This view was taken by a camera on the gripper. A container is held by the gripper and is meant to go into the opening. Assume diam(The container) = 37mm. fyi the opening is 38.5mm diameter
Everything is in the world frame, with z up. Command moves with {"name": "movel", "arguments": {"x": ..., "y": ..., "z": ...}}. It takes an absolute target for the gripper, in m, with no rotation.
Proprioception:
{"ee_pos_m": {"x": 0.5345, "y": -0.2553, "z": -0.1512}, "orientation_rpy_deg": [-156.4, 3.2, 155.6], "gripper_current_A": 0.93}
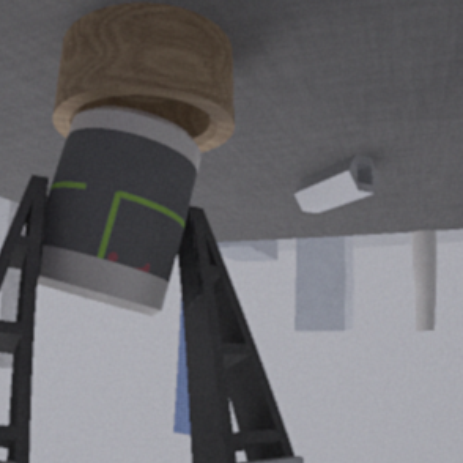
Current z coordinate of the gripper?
-0.1512

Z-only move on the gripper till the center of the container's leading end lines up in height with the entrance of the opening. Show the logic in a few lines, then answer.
Now at {"x": 0.5345, "y": -0.2553, "z": -0.1512}
Move by {"x": 0.0000, "y": 0.0000, "z": -0.0035}
x: 0.5345 + 0.0000 = 0.5345
y: -0.2553 + 0.0000 = -0.2553
z: -0.1512 - 0.0035 = -0.1547
Final answer: {"name": "movel", "arguments": {"x": 0.5345, "y": -0.2553, "z": -0.1547}}
